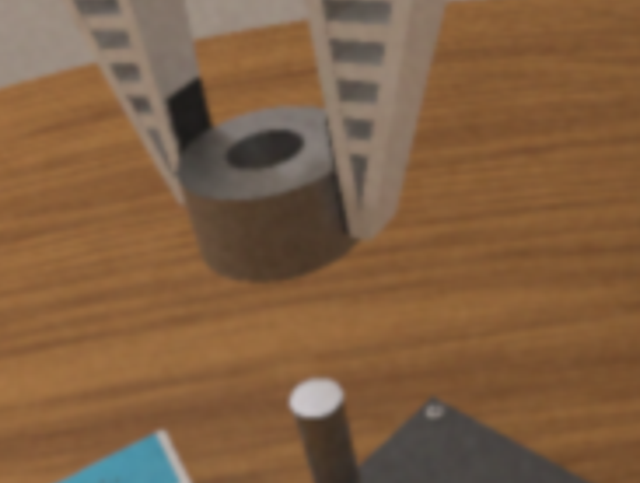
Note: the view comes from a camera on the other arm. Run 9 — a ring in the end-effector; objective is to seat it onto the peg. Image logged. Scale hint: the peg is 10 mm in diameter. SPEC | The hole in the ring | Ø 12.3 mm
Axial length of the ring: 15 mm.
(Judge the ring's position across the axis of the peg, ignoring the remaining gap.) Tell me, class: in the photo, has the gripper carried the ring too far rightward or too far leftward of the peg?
It has carried it too far rightward.

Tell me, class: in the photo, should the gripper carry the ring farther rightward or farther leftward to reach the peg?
It should carry it farther leftward.

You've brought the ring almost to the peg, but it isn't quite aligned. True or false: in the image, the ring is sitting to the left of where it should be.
False

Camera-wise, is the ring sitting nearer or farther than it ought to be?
farther
